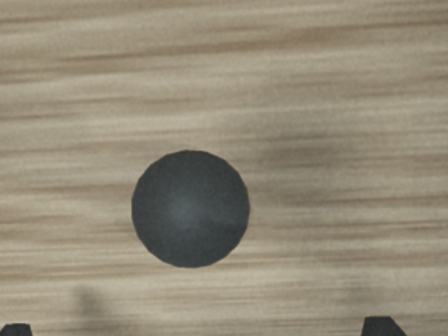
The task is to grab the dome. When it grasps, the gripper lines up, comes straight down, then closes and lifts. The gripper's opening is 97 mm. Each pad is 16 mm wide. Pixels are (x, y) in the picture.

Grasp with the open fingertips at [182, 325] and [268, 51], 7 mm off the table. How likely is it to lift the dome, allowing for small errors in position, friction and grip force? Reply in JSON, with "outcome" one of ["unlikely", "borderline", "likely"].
{"outcome": "borderline"}
